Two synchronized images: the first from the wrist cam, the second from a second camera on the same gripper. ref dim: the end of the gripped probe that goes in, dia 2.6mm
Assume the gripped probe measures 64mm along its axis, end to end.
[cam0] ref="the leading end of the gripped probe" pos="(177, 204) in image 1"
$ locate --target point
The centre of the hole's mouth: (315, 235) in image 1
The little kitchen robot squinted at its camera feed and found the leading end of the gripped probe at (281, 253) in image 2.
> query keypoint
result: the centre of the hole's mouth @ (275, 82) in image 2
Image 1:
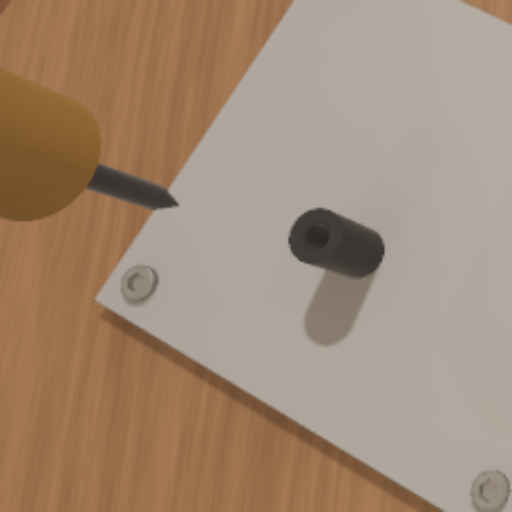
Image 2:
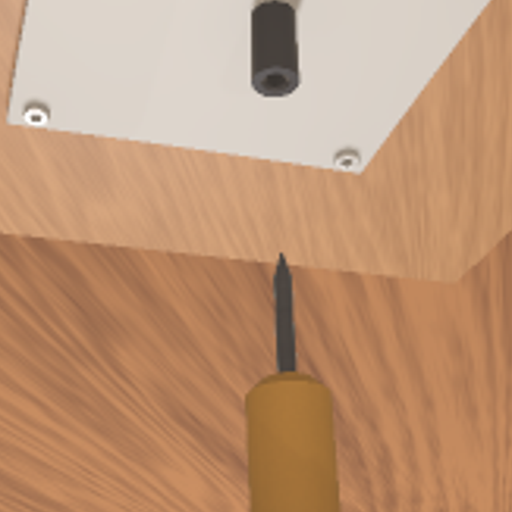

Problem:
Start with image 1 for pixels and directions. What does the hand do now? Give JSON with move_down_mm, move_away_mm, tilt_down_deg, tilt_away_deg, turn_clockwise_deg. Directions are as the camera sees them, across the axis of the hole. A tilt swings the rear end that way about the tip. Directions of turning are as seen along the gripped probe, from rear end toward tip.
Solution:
{"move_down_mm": -2.2, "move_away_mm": 0.8, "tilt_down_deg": 0, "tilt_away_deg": 1, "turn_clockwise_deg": 0}
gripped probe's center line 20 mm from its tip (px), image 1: (49, 161)
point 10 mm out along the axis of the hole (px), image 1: (280, 222)
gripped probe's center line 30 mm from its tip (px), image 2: (292, 458)
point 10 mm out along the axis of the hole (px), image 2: (277, 133)
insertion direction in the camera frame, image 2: [-0.12, -0.89, 0.43]
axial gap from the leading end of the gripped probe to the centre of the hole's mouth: 32 mm
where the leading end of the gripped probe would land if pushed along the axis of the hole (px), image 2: (273, 73)
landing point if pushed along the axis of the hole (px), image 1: (313, 252)
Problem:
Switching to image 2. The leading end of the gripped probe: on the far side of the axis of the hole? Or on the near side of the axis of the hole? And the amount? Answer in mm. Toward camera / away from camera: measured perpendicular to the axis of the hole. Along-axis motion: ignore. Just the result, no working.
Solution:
near side, 2 mm
